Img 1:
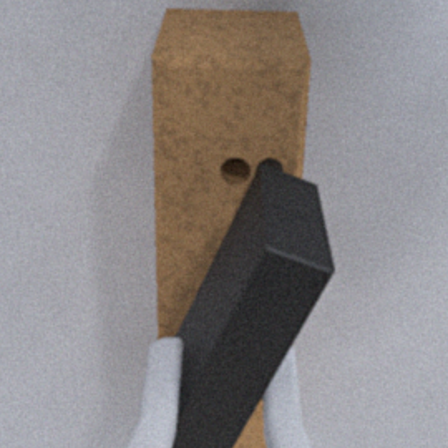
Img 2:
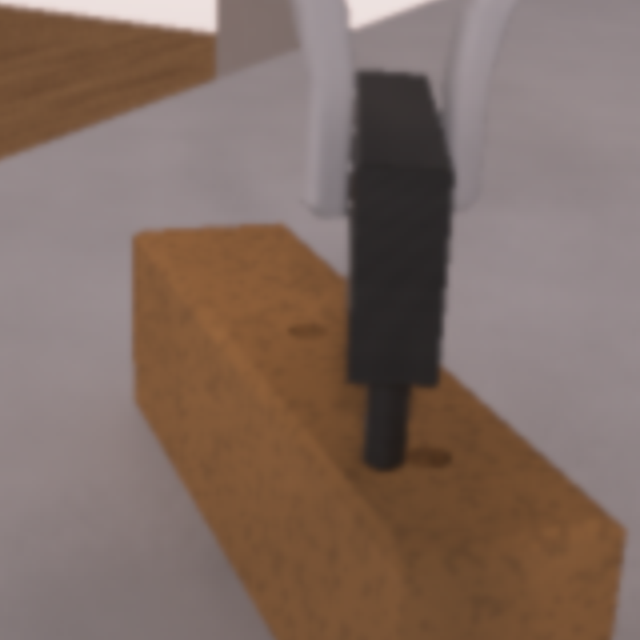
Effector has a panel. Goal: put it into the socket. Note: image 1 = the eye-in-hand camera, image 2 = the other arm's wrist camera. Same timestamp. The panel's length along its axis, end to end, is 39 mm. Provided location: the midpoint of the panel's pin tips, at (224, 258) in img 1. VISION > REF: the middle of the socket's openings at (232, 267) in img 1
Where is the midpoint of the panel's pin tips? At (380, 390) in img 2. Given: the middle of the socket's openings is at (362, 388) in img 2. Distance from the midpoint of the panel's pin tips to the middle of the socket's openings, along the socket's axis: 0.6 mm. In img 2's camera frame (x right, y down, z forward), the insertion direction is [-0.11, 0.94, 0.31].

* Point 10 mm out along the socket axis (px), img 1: (232, 298)
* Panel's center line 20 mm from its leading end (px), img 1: (223, 323)
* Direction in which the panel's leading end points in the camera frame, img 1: [0.00, -0.42, 0.91]
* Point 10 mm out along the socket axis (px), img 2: (366, 321)
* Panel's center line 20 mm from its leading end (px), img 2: (389, 252)
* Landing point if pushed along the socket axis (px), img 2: (380, 394)
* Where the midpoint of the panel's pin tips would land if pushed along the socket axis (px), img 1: (224, 257)

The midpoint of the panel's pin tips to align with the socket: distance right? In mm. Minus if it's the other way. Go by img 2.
-2.5

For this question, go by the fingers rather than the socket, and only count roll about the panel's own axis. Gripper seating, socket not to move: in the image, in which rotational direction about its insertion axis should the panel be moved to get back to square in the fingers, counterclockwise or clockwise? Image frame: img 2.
Counterclockwise

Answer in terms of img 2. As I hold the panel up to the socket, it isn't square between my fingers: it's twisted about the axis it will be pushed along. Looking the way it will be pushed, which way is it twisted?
Clockwise

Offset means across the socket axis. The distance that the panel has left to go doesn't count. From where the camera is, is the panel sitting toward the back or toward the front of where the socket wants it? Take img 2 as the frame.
front

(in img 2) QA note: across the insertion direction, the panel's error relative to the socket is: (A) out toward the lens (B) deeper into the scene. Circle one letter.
A

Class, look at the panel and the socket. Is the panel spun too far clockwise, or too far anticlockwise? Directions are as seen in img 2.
clockwise

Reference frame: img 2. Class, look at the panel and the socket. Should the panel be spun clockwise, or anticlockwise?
anticlockwise

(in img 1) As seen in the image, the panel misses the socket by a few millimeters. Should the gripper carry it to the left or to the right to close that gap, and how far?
To the right, 1.5 mm

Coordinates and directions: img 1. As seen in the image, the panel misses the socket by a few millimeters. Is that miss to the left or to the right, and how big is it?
To the left, 1.5 mm
